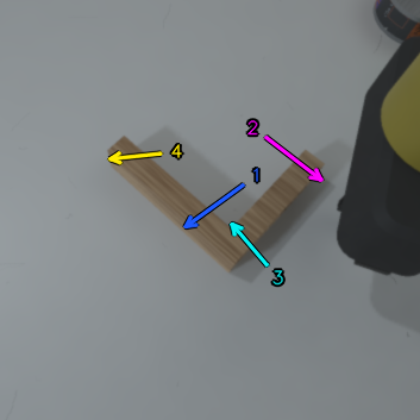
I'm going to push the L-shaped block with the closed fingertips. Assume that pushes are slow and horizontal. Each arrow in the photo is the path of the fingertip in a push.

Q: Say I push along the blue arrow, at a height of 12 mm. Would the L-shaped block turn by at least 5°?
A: No
